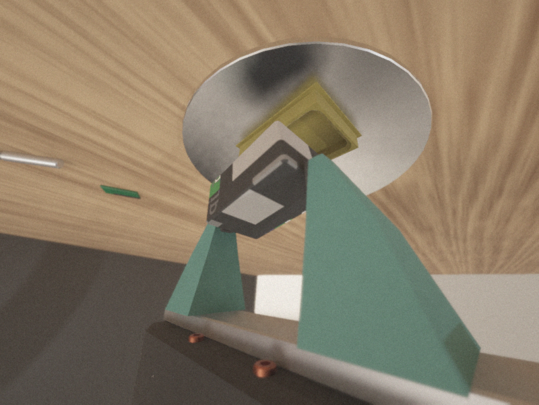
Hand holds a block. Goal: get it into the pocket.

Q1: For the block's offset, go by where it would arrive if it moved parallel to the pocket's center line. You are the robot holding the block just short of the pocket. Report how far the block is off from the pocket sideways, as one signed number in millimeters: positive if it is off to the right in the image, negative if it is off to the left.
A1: -15.7 mm
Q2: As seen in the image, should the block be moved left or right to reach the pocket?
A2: Right
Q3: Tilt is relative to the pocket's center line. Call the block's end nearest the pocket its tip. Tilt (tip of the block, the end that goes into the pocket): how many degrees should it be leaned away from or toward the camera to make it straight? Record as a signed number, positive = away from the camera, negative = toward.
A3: -11°
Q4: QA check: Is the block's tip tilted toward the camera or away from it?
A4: The tip is tilted 11° away from the camera.
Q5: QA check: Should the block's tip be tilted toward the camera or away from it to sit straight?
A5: The tip should be tilted 11° toward the camera.
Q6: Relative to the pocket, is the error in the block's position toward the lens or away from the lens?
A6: Toward the lens
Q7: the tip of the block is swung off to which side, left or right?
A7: left
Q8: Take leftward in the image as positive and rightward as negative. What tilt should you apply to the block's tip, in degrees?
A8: -9°
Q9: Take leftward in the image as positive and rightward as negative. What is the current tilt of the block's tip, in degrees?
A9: 9°
